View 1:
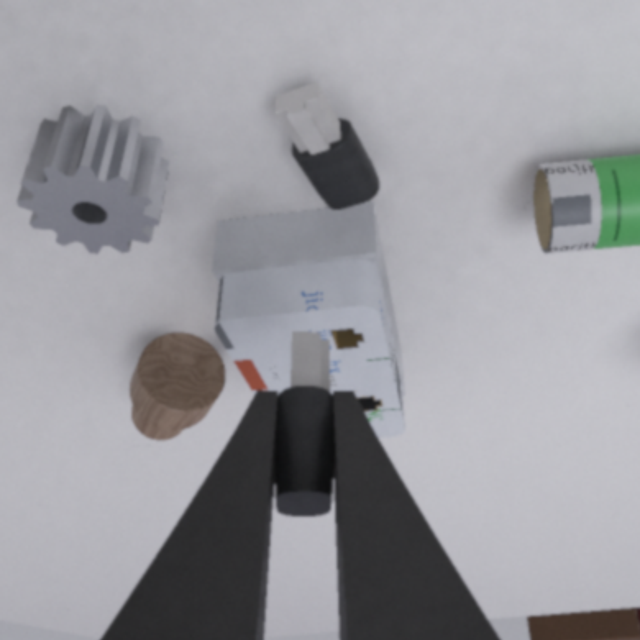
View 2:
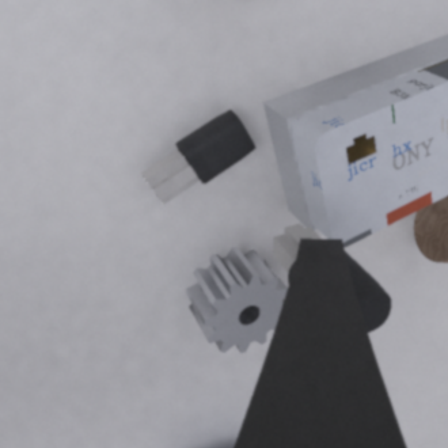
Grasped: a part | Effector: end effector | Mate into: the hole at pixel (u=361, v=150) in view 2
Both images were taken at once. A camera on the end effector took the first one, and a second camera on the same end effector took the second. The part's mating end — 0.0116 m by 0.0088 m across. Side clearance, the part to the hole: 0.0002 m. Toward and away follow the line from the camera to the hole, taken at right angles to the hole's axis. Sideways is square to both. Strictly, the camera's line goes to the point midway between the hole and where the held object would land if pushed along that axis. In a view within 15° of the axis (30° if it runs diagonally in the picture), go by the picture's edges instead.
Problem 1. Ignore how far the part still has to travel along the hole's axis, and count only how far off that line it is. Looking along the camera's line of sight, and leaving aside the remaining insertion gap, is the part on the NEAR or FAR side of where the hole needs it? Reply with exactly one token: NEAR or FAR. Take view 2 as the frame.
NEAR
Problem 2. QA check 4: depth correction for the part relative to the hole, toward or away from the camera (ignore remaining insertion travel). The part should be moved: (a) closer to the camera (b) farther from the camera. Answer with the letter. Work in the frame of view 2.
b
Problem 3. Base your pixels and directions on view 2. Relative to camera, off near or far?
Near
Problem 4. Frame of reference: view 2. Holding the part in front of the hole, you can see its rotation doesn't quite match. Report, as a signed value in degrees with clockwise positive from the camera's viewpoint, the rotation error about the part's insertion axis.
+12 degrees
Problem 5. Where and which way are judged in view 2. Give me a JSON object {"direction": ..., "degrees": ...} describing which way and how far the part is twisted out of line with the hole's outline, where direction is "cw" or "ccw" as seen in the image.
{"direction": "cw", "degrees": 12}
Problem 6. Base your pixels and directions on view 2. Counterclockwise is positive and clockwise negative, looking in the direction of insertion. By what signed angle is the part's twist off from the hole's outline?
-12°
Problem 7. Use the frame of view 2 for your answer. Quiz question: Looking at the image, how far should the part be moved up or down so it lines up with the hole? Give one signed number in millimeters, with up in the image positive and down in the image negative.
+36.3 mm
